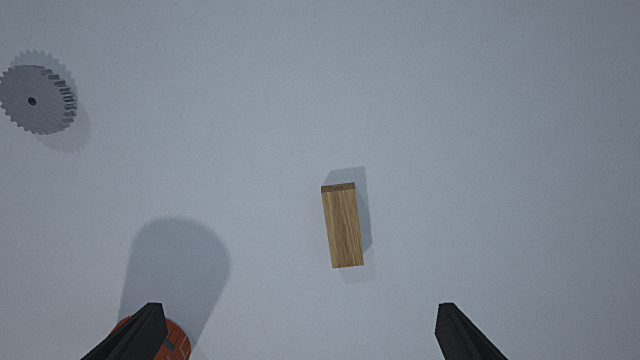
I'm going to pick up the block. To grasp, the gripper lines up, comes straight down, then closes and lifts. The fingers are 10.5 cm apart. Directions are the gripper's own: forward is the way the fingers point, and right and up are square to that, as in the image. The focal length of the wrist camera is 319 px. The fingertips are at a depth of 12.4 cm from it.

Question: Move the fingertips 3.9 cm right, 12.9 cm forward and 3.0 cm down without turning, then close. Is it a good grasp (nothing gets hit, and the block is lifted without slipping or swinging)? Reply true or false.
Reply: true

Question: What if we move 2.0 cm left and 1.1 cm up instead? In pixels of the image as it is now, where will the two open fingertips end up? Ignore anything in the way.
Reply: (109, 294) and (387, 294)

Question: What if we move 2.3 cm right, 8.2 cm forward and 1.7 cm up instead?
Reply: (261, 195) and (433, 194)
